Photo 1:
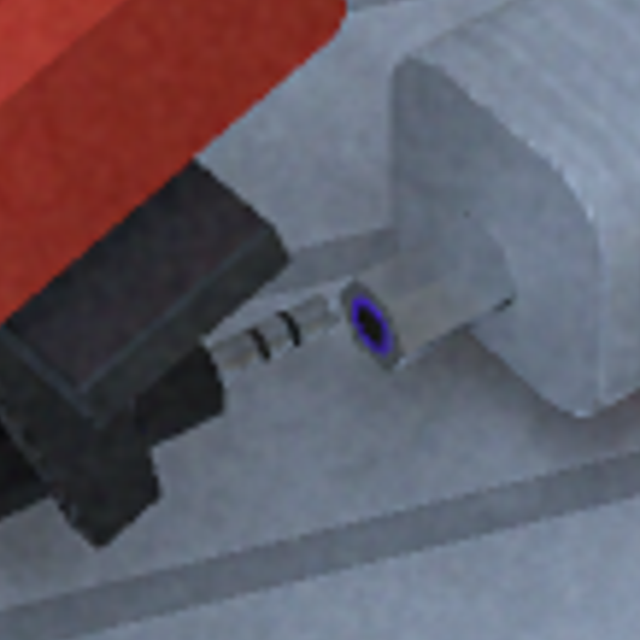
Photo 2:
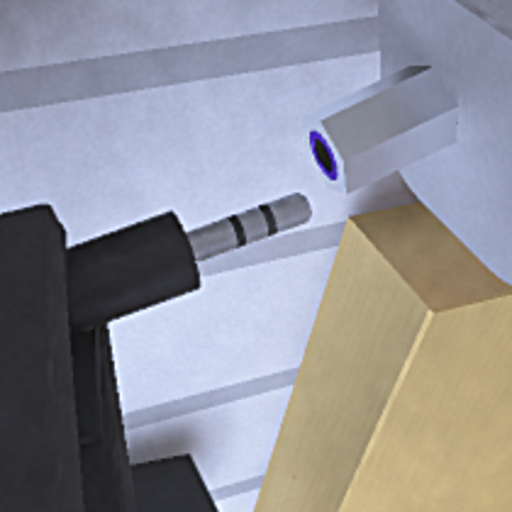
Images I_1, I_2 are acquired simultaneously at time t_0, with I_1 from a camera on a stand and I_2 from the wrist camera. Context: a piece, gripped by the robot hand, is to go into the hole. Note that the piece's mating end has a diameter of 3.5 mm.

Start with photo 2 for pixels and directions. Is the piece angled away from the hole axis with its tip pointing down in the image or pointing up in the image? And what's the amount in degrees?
down, 5°

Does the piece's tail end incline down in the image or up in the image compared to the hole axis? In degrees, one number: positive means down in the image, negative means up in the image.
-5

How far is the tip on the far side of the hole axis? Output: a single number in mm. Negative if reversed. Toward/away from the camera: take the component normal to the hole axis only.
-3

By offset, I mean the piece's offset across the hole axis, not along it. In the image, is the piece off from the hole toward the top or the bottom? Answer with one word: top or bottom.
bottom

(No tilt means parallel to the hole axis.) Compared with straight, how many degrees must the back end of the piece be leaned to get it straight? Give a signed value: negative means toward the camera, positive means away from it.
+2°

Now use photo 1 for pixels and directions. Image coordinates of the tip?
(329, 309)

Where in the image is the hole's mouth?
(371, 325)

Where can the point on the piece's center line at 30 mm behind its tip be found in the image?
(52, 442)

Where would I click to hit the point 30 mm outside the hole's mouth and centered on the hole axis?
(112, 463)

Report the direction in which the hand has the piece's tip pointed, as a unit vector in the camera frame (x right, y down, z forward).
[0.83, -0.40, 0.39]

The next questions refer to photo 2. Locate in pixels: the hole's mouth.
(323, 155)

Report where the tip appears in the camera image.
(306, 205)

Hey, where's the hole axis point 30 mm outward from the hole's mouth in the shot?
(80, 270)

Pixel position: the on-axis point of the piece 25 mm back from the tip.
(87, 285)

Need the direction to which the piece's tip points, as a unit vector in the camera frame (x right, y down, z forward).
[0.94, -0.34, 0.06]

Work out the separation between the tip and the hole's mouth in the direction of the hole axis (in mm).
5 mm

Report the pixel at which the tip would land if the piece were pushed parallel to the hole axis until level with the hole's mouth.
(349, 185)

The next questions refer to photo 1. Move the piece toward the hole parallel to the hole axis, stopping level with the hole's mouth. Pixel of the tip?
(373, 286)
